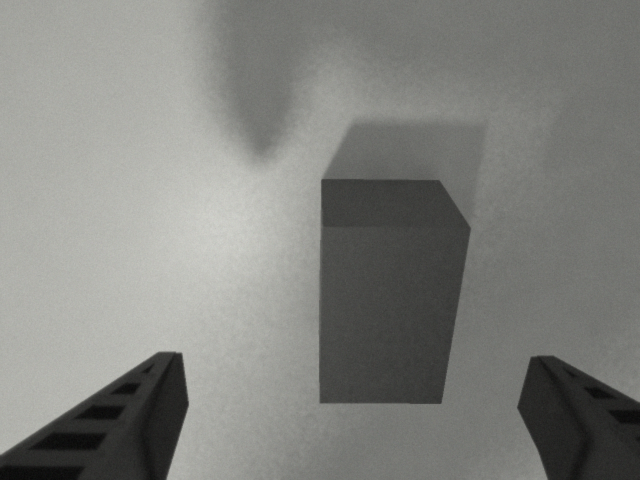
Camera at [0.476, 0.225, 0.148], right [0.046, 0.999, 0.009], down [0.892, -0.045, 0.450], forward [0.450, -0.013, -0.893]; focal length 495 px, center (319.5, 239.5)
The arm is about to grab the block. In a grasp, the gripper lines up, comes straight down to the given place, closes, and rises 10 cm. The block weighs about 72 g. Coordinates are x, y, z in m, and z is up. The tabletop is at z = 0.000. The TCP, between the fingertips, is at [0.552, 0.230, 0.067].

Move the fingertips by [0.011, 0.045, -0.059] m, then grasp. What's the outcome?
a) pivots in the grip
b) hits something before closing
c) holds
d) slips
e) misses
b
